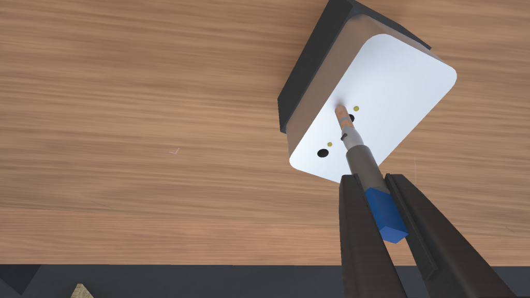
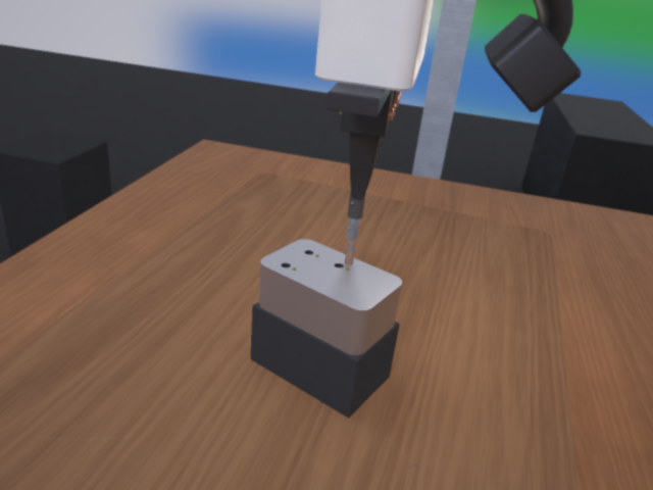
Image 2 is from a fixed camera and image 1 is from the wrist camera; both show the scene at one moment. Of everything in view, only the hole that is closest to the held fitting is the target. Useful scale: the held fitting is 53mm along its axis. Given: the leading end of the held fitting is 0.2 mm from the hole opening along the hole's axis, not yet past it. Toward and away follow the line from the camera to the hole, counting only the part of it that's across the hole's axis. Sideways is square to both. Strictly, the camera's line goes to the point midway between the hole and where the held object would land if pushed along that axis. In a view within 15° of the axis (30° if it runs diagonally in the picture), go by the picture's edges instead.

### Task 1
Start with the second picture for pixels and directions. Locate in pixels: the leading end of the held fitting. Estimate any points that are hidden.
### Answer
(348, 263)
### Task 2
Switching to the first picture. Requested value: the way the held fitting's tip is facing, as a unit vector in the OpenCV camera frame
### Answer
[0.00, -0.63, 0.78]
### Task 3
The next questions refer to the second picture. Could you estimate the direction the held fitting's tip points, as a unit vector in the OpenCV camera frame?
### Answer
[-0.10, 0.89, 0.45]
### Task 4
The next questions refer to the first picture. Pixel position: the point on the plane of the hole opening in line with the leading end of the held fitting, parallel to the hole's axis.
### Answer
(340, 109)
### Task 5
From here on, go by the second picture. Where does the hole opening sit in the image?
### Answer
(338, 265)
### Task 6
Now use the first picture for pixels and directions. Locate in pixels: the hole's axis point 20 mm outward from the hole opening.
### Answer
(363, 153)
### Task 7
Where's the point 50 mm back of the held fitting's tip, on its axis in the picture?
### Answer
(386, 224)
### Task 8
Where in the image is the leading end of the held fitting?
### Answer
(340, 110)
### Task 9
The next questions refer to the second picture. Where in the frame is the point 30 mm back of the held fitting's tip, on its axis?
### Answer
(356, 206)
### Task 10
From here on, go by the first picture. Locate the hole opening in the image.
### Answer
(348, 119)
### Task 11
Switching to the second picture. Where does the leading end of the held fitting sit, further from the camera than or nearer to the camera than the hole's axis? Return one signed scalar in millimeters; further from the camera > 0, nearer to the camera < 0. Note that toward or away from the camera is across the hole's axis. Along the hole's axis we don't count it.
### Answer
3
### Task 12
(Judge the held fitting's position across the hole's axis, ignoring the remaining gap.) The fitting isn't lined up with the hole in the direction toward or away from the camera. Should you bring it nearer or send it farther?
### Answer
Nearer
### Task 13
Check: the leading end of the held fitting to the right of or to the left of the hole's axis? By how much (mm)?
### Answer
Right, 5 mm
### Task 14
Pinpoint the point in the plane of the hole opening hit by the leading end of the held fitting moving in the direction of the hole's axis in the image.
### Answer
(348, 263)
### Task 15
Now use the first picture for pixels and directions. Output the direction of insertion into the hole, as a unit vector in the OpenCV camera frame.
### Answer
[-0.01, -0.63, 0.78]
